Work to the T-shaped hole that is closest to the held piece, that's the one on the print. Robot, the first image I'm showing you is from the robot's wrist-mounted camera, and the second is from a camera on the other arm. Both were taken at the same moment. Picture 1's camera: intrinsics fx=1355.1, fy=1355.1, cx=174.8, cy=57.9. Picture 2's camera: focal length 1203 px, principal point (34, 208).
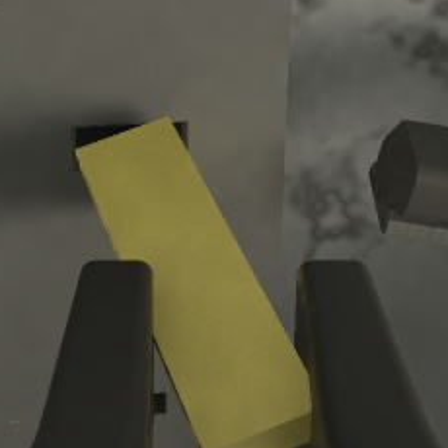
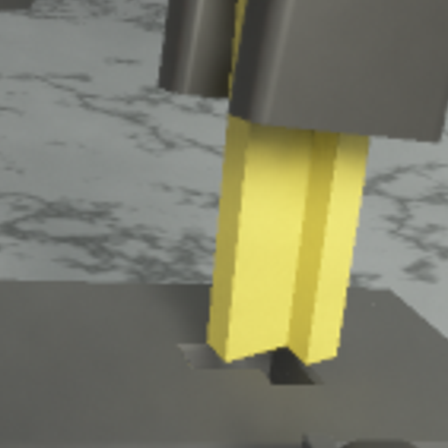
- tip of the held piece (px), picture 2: (261, 339)
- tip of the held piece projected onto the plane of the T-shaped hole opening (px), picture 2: (258, 356)
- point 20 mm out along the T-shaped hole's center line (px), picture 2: (272, 186)
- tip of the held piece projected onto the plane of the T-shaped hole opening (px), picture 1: (130, 161)
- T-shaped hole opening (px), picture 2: (243, 356)
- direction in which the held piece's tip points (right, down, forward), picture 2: [0.00, 0.86, 0.50]
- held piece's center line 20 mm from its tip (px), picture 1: (184, 278)
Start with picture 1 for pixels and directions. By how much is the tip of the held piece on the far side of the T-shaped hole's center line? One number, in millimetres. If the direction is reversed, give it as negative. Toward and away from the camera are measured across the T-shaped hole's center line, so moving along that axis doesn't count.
-1.8
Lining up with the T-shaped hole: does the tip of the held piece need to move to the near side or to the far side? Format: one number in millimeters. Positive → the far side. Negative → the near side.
1.8
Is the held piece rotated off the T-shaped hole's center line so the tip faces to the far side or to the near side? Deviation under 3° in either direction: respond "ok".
near side
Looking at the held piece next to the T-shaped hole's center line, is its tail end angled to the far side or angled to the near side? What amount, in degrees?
9° to the far side
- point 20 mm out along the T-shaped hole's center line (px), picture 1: (148, 266)
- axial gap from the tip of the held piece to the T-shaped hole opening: 2.1 mm
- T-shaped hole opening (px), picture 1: (130, 173)
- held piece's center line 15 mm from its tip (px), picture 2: (275, 224)
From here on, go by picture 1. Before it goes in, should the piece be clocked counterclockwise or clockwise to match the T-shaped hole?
clockwise
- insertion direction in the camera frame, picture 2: [-0.10, 0.94, 0.32]
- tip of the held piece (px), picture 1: (132, 169)
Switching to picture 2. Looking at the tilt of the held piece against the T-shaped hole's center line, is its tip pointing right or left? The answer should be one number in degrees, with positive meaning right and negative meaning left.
3
